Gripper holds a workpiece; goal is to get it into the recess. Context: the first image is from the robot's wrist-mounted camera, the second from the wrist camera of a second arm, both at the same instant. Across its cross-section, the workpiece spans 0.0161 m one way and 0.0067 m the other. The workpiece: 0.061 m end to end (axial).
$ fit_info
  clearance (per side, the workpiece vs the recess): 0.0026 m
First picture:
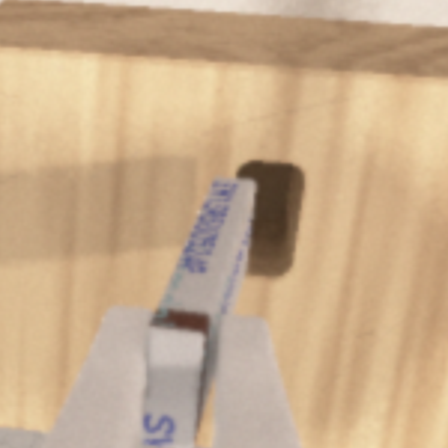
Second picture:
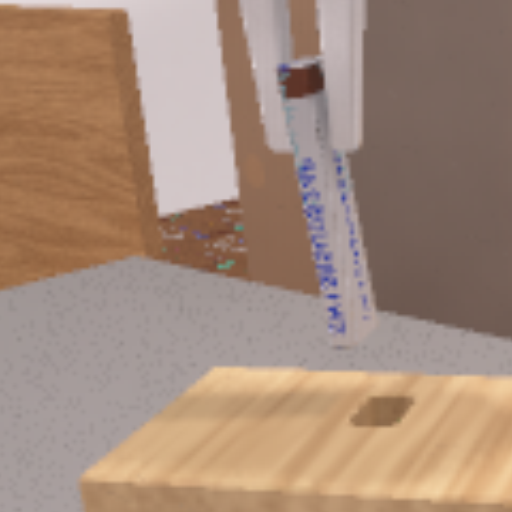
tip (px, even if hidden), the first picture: (230, 224)
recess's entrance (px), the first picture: (264, 221)
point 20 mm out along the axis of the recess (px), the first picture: (267, 264)
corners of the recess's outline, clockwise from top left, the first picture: (237, 160), (307, 165), (291, 280), (224, 274)
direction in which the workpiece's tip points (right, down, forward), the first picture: [0.24, -0.45, 0.86]
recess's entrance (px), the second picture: (382, 409)
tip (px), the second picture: (356, 337)
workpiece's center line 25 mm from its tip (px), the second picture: (334, 229)
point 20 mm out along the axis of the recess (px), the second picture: (375, 325)
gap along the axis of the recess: 16 mm
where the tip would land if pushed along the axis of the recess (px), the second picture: (361, 401)
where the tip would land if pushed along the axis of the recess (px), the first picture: (230, 193)
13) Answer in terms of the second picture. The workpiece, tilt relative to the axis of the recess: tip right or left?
right
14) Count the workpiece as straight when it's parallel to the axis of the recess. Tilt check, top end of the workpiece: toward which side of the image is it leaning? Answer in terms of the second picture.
Left
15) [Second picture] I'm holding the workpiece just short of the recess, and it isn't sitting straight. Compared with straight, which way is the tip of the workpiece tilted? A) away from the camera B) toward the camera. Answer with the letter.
B
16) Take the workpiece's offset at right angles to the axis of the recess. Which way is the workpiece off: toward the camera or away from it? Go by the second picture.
Away from the camera, 6 mm.
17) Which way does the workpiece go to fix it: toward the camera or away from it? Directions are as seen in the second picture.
Toward the camera, 6 mm.
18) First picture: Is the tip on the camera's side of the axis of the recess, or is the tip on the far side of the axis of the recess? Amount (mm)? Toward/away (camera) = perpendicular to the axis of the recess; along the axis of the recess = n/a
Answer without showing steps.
5 mm to the camera's side
